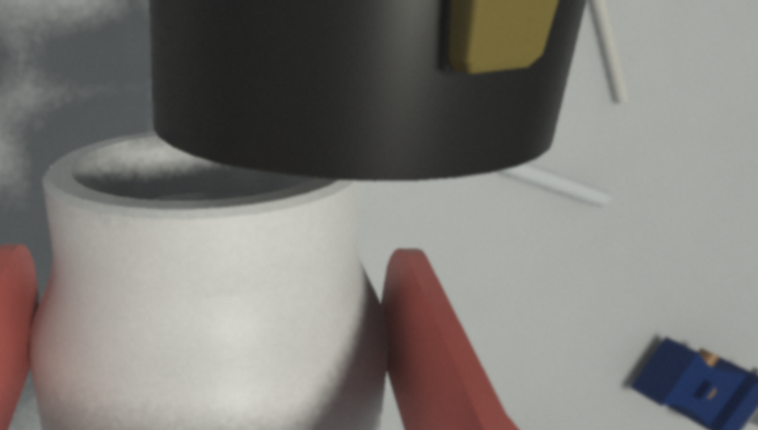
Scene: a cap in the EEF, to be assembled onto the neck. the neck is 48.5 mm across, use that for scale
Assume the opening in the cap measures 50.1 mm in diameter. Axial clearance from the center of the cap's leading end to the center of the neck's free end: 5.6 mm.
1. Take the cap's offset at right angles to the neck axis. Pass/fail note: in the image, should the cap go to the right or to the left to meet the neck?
To the left
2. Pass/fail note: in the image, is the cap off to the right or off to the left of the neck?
Off to the right
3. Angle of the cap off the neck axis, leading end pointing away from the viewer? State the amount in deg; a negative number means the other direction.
+1
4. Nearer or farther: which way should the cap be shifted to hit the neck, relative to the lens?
Farther
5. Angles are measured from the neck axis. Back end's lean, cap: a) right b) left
a
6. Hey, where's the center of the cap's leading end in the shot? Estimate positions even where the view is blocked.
[343, 124]
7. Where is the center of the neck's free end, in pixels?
[200, 160]
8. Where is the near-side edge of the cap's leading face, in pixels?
[365, 181]
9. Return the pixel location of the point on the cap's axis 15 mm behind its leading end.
[354, 10]
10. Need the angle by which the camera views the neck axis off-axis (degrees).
75 degrees
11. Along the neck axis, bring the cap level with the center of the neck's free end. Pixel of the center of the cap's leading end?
[341, 163]
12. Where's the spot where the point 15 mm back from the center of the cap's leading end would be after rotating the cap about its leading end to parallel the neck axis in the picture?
[349, 10]
